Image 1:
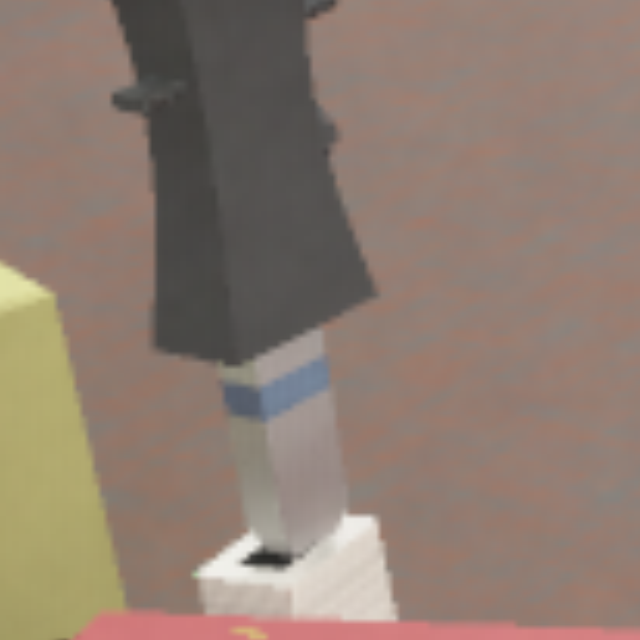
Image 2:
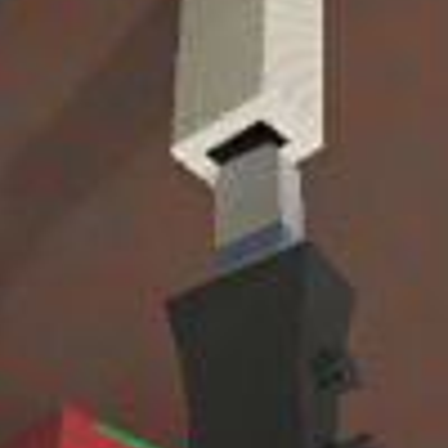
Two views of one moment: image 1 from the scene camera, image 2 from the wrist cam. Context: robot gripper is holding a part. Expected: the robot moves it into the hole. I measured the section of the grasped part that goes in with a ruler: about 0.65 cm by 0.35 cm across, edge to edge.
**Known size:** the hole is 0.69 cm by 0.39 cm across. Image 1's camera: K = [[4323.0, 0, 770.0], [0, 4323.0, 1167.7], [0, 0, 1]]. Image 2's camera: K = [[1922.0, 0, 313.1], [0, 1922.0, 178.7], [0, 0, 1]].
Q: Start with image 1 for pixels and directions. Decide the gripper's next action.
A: Twist the part 9 degrees counterclockwise, as seen from its back end. Shift the part 1.1 mm left and 0.8 mm to the far side. Then guide it straight in.
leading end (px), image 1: (302, 541)
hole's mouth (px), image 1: (287, 546)
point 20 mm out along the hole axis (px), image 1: (230, 272)
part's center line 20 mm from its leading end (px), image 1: (256, 262)
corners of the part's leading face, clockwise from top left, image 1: (266, 550), (311, 526), (337, 532), (293, 556)
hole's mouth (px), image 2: (246, 147)
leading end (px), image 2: (257, 159)
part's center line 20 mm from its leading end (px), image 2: (261, 336)
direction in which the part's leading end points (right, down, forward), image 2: [-0.04, -0.72, 0.70]
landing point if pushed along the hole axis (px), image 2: (257, 155)
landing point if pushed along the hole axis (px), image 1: (303, 547)
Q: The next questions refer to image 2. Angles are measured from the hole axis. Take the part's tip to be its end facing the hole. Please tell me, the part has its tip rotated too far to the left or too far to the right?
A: Too far to the left.
